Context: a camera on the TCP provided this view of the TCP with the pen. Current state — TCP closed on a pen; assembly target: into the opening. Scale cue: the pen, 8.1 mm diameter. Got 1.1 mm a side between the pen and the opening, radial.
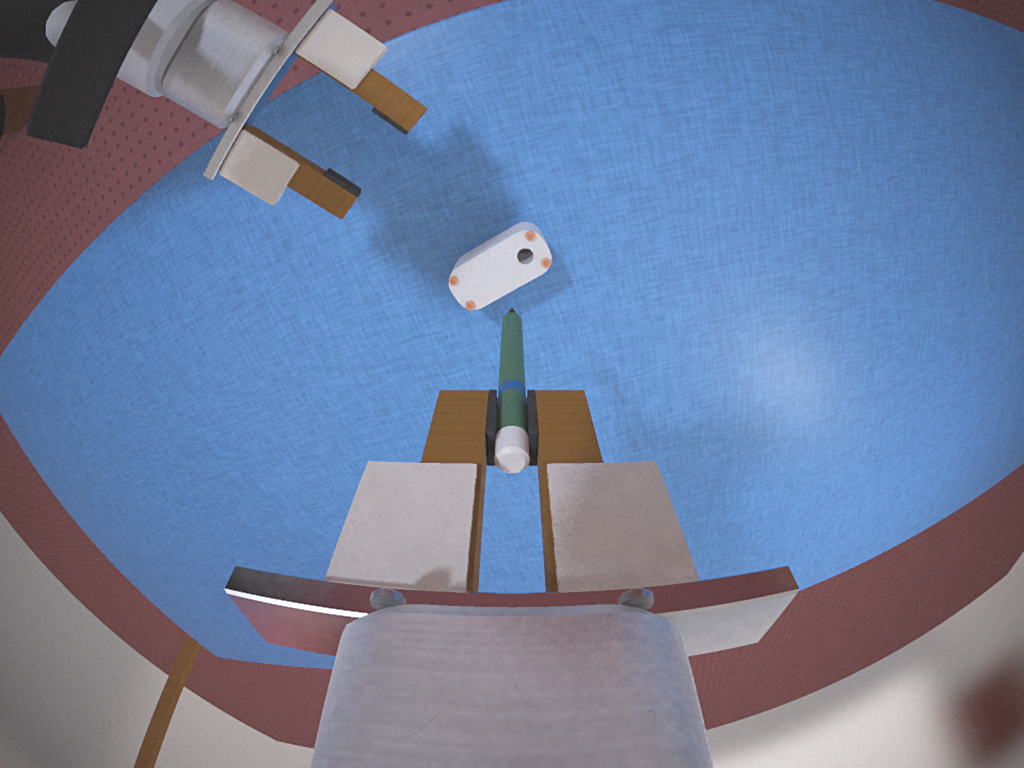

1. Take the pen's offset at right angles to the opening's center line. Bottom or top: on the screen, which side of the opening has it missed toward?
bottom

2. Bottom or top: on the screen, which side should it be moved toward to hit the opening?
top

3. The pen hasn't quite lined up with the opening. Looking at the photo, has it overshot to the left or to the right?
It has overshot to the left.
